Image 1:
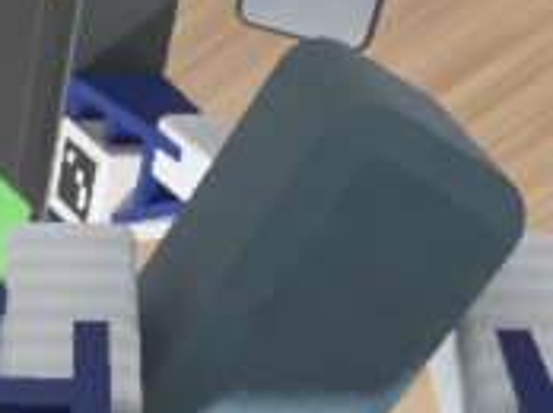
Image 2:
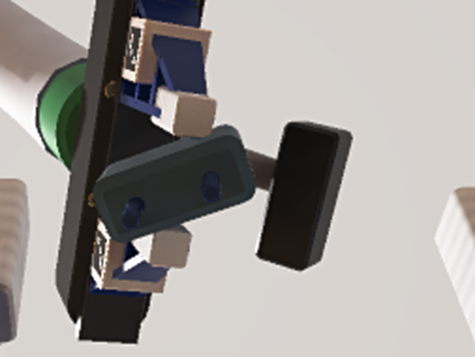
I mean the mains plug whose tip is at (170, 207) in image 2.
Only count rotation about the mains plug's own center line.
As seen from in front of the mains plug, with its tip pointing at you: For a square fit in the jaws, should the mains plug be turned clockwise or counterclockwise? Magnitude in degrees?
30° clockwise
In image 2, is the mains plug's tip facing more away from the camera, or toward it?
Toward
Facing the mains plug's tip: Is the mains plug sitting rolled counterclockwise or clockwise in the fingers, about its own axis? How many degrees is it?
30° counterclockwise
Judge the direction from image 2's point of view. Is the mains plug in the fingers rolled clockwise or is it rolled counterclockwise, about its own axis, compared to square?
Counterclockwise
